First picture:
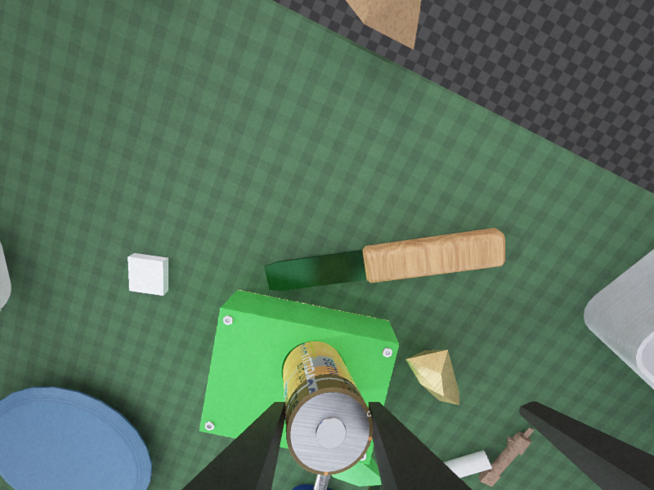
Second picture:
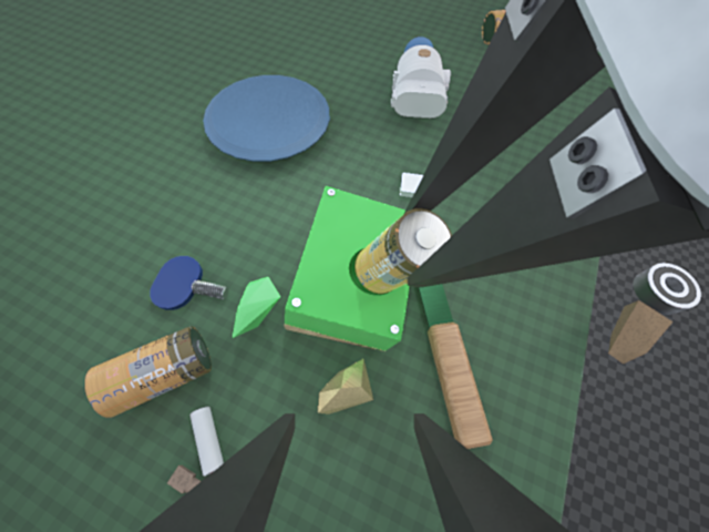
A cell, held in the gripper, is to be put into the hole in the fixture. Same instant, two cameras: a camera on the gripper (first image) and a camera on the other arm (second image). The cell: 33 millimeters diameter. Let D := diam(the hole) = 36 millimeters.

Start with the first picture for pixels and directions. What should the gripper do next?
Swing the cell's back end 8 degrees left and 8 degrees away from the camera, pivoting on its tip. Move the cell 2 mm away from the camera. Then push it straight in.

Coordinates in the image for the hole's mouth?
(313, 372)

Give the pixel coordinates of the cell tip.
(313, 371)

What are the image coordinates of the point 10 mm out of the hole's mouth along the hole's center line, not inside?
(313, 381)

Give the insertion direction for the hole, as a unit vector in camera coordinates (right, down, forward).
[0.01, -0.14, 0.99]

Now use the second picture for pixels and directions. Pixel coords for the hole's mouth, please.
(374, 270)

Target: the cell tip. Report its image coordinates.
(378, 268)

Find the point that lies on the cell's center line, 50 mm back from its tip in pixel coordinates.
(414, 245)

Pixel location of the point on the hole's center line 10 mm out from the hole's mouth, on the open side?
(378, 264)

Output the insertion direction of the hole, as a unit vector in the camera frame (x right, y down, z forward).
[-0.20, 0.41, 0.89]

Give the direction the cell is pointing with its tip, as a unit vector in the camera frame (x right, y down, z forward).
[-0.32, 0.26, 0.91]

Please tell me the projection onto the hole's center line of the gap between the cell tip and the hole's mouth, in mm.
3 mm

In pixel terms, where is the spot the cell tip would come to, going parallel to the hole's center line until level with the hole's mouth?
(377, 270)

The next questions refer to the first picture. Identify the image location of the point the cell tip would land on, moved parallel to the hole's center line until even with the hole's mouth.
(314, 368)
